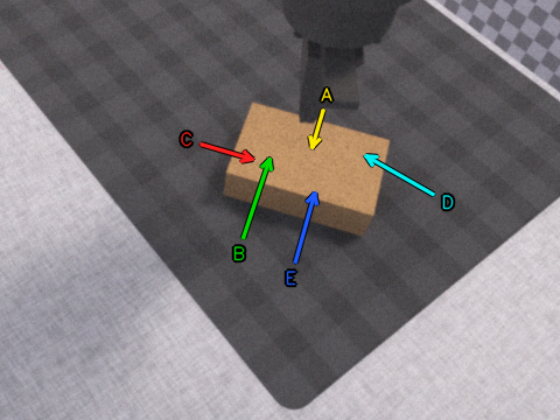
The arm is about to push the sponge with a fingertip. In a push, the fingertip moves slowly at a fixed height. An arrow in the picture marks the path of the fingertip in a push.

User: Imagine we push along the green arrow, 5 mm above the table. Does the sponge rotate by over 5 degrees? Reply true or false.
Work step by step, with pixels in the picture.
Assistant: The push goes from (243, 237) to (269, 159).
In the picture, it goes mostly up.
The center of mass is at (306, 167). Projected to the push's height, it's at (304, 174).
The push's line passes left of the center of mass.
Pushing up, left of the center of mass, turns it clockwise.
Answer: true
